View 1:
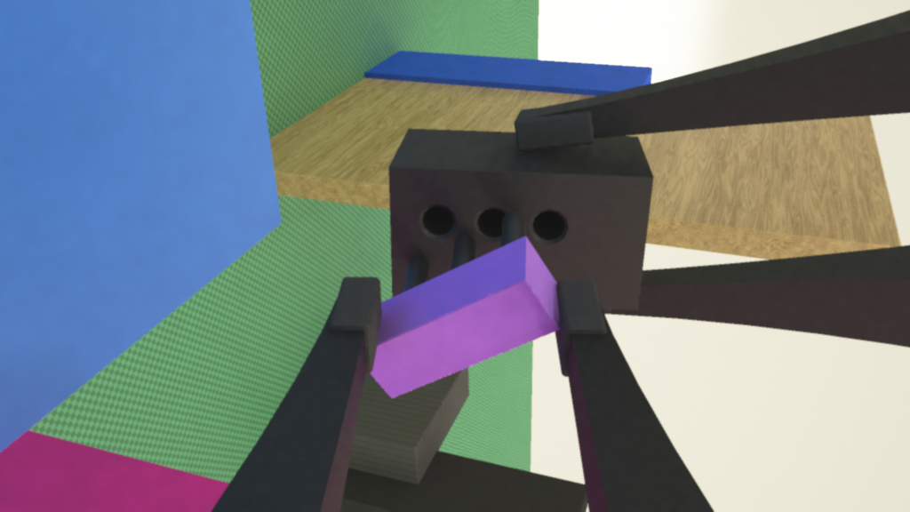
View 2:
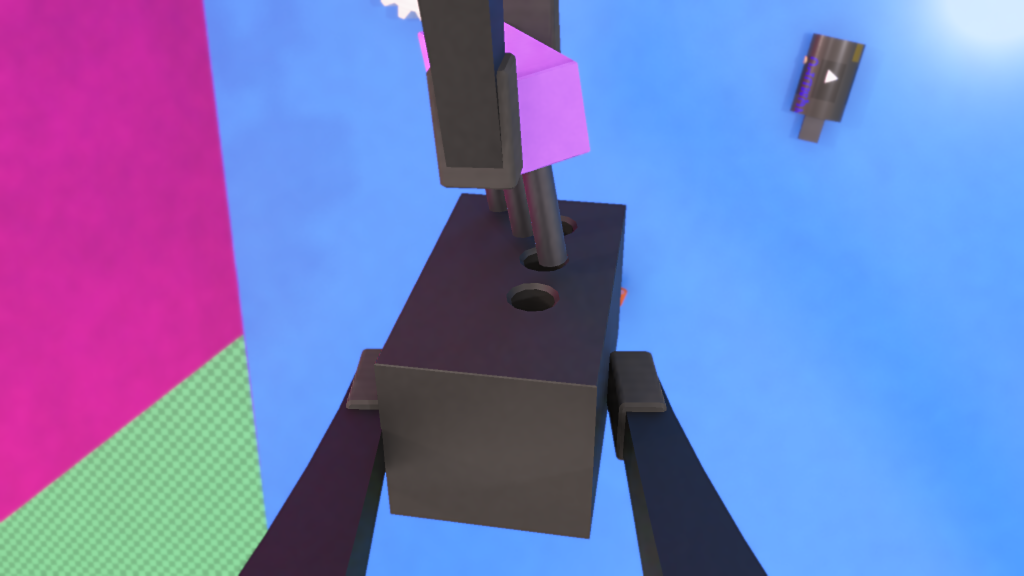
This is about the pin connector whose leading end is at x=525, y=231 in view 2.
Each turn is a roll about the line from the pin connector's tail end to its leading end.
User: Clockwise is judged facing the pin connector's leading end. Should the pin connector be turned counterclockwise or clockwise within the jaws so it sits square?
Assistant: counterclockwise
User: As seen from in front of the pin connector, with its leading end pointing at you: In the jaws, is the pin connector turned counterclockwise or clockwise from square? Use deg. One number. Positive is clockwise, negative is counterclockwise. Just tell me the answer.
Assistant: 31.8
